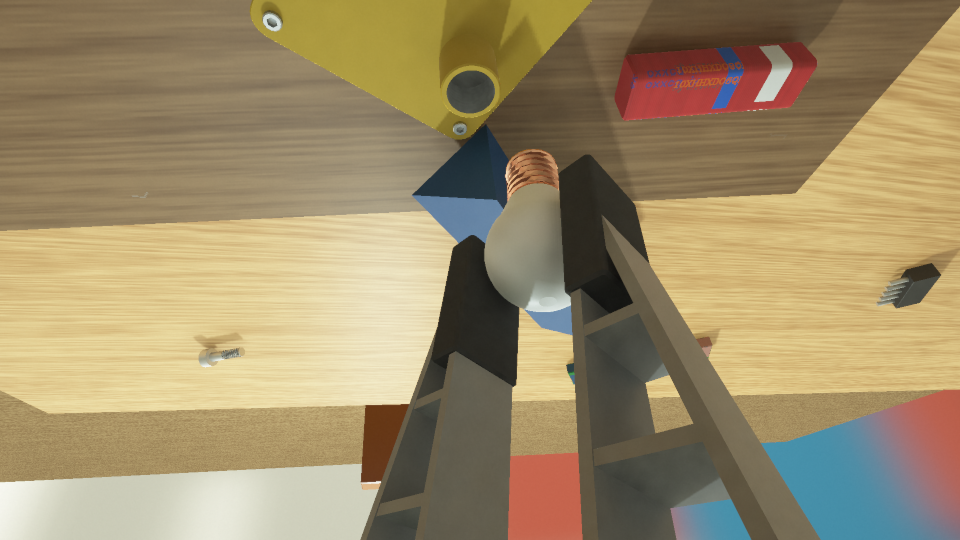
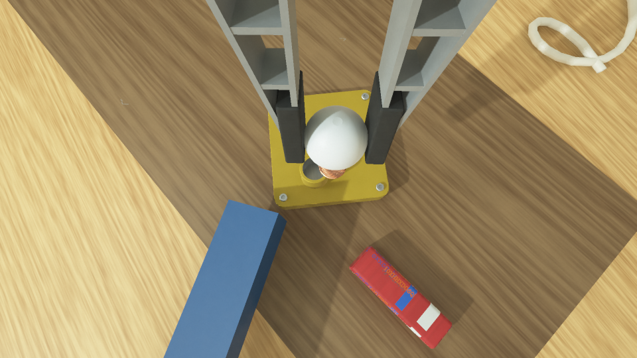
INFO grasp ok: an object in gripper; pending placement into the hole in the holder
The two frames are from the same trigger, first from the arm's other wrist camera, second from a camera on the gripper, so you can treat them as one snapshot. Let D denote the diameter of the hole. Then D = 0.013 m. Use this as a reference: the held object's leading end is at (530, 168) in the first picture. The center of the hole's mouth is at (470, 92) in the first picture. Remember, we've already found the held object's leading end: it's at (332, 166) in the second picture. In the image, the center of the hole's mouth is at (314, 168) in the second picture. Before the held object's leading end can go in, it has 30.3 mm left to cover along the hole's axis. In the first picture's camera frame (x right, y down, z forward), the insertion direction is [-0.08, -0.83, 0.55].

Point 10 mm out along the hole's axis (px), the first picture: (473, 116)

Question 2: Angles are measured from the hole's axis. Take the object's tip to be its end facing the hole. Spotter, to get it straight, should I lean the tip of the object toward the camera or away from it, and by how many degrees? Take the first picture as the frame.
Toward the camera, 5°

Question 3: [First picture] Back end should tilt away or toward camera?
away
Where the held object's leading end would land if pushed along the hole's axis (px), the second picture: (330, 183)
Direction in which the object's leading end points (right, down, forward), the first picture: [-0.01, -0.79, 0.62]
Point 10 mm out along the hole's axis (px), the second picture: (314, 162)
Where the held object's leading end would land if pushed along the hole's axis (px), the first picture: (514, 89)
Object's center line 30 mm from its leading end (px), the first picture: (544, 271)

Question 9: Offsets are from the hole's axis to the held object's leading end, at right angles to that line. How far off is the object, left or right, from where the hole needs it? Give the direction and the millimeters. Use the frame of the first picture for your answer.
11.6 mm right

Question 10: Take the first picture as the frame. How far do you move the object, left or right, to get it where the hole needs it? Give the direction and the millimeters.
11.6 mm left

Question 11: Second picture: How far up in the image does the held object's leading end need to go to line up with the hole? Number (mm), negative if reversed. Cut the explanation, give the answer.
8.2

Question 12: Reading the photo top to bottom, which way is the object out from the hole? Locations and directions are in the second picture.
Toward the bottom
